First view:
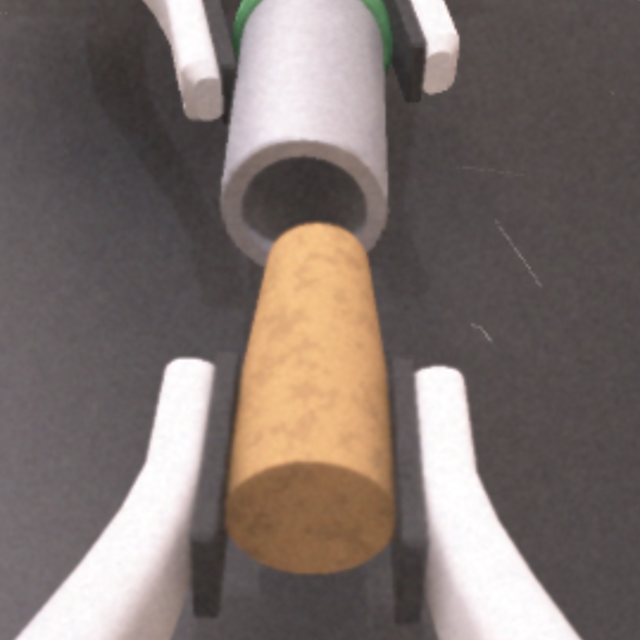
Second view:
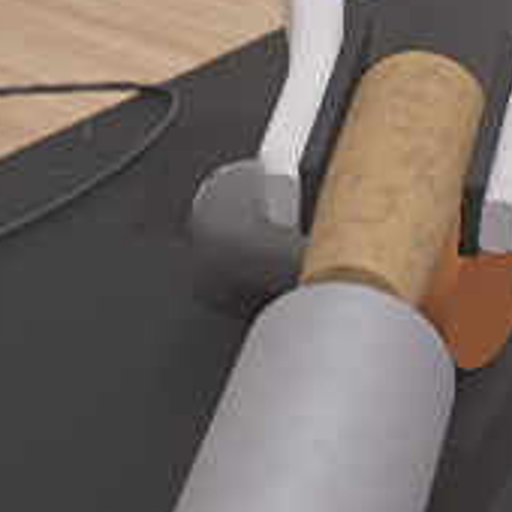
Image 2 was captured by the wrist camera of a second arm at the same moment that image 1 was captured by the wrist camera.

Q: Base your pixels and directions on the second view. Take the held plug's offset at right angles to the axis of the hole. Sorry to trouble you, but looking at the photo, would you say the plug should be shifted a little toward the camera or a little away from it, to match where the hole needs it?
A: toward

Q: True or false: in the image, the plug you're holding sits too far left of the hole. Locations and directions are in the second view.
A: True

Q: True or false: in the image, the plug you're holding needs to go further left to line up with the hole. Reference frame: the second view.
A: False

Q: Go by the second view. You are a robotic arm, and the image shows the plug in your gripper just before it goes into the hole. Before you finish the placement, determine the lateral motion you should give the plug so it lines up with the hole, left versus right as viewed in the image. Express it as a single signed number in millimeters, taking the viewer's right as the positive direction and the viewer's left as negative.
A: +1.8 mm
